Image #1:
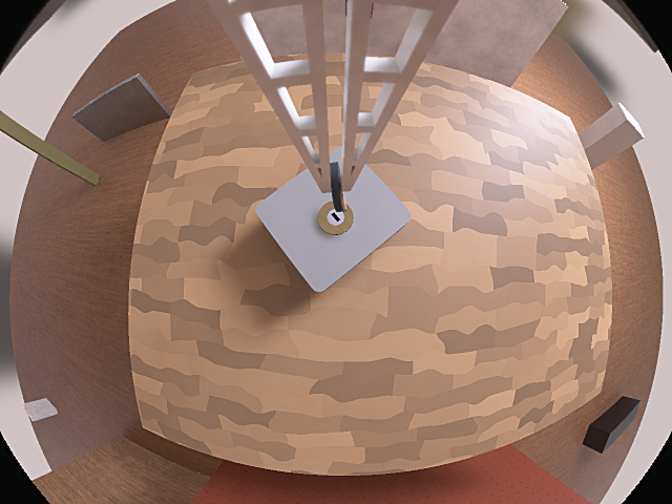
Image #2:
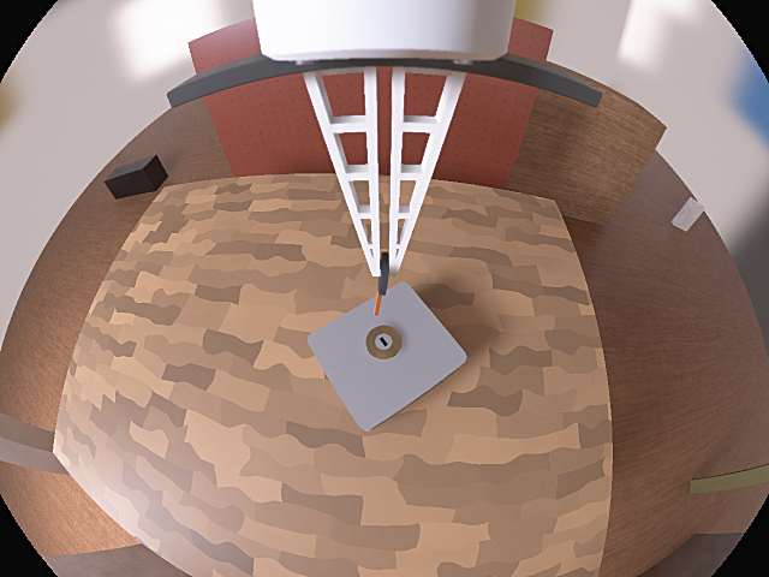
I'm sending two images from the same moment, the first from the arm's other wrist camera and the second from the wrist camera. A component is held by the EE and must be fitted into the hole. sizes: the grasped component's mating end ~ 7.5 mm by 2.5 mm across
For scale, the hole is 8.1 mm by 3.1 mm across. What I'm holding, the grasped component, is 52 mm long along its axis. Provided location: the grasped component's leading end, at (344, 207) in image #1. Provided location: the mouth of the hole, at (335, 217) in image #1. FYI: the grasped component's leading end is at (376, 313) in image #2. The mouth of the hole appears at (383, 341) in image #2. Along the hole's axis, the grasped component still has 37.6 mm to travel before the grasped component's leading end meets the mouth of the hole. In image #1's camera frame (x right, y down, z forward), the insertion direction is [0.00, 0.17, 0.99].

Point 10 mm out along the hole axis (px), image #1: (335, 212)
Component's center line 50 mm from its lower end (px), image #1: (334, 180)
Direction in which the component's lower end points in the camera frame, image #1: [0.12, 0.05, 0.99]
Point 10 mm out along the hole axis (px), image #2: (383, 337)
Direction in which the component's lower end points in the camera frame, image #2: [-0.12, 0.61, 0.79]
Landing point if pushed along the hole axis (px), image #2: (377, 333)
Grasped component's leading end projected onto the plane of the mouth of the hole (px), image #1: (342, 224)

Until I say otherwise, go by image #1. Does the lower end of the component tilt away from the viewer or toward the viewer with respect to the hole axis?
Away

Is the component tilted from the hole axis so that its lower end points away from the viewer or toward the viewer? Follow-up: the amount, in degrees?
Away, 7.1°

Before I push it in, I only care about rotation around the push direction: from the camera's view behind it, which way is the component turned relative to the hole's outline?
Clockwise

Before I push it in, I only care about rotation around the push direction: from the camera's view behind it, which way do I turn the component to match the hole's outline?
Counterclockwise

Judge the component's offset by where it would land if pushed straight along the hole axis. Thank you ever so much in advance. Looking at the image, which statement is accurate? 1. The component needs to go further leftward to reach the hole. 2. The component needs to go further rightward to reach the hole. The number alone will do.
1

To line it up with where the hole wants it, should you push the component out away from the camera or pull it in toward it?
Push out

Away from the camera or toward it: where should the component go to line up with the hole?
Away from it

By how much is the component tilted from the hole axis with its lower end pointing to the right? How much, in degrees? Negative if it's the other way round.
6.2

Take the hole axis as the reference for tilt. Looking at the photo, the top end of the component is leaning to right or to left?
left
